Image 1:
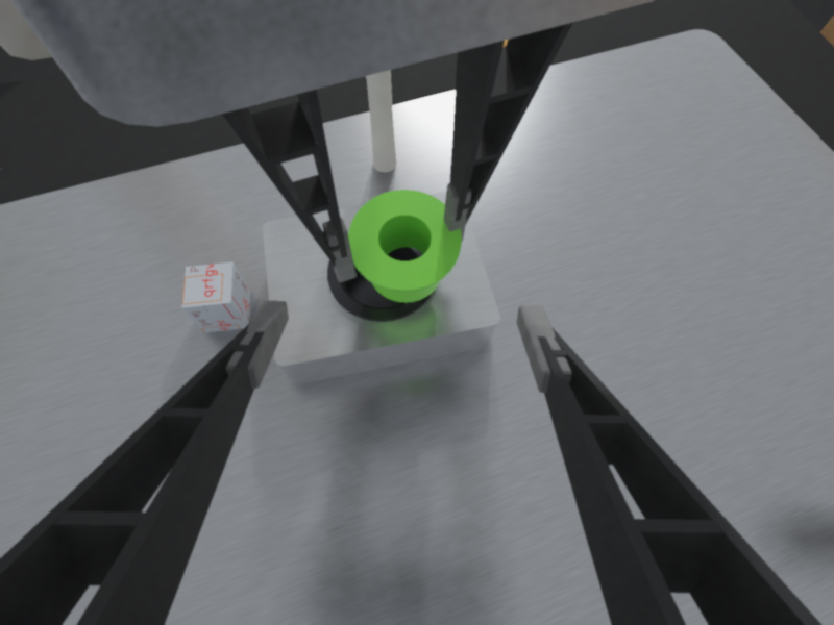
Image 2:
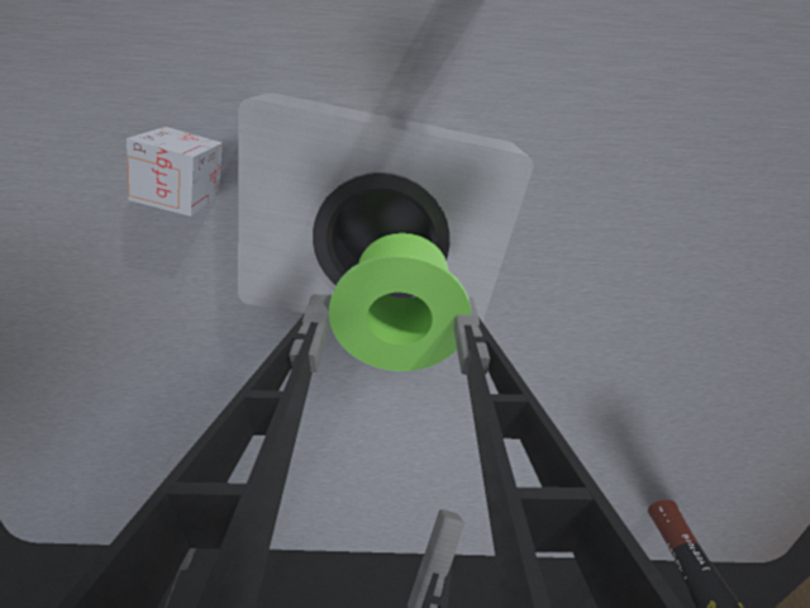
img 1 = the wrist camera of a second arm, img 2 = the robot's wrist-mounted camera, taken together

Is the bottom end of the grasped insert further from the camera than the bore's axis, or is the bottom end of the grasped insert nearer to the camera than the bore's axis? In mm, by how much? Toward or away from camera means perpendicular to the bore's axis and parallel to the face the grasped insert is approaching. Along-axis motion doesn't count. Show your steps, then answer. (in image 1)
Image 1: leading end at [405, 267], bore at [382, 269]
Image 2: leading end at [403, 275], bore at [381, 243]
Let g be the gap along the axis, d the offset away from image 1's camera, and s the offset to the right in image 1
s ≈ 11.1 mm
In image 1 it looks -0.1 mm out along the axis: 0.52 g + 0.85 d - 0.04 s = -0.1
In image 2 it looks 11.0 mm out along the axis: 0.37 g - 0.91 d + 0.17 s = 11.0
Solving: g = 10.2 mm, d = -5.9 mm
=> 5.9 mm nearer
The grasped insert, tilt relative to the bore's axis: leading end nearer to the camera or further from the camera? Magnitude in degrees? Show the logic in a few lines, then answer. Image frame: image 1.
Leading end at [405, 267]
20 mm back along its center line: [405, 247]
If it were straight, that would be at [404, 243]
The difference has a component of 3.8 px nearer to the camera
At about 1.92 px/mm, that's 3.8 / 1.92 = 2.0 mm
Its back end leans asin(2.0 / 20) = 6° that way, so its leading end points further from the camera
=> 6 degrees further
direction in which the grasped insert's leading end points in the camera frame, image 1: [-0.01, 0.35, 0.94]
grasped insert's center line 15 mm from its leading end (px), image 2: [401, 296]
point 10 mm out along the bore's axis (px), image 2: [380, 253]
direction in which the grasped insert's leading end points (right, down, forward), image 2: [0.04, -0.57, 0.82]
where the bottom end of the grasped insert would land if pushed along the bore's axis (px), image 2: [403, 264]
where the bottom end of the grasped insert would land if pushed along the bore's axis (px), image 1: [405, 278]
